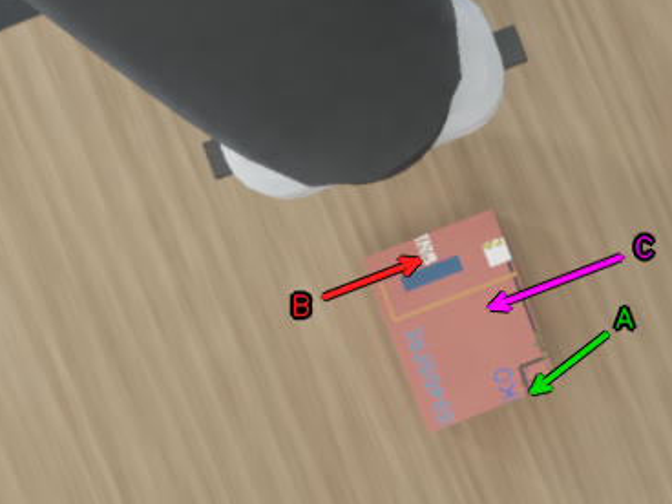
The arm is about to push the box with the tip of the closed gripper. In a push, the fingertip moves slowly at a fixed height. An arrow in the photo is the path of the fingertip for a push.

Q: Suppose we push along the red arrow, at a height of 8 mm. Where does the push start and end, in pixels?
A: From [325, 296] to [417, 261]

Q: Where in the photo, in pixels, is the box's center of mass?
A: [461, 319]

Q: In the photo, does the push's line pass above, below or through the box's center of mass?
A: Above it

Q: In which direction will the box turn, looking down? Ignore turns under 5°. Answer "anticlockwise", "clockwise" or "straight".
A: clockwise
